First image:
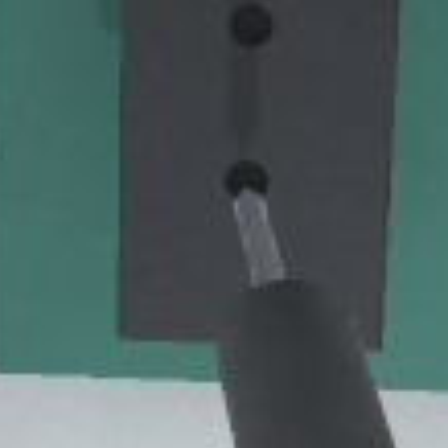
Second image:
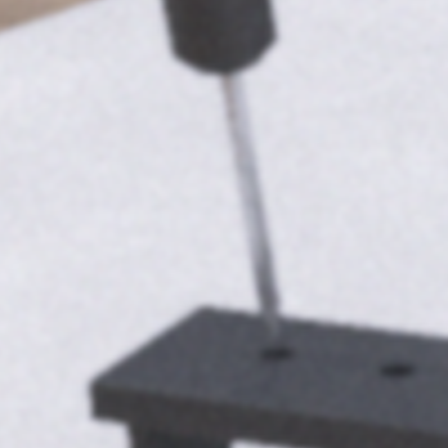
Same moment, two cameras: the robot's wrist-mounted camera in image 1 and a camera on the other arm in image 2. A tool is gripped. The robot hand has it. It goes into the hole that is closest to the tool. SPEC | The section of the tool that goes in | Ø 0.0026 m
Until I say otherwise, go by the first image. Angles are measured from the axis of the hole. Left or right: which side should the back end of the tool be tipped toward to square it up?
Left
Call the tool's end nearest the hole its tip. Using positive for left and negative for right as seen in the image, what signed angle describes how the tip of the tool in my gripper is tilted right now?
8°
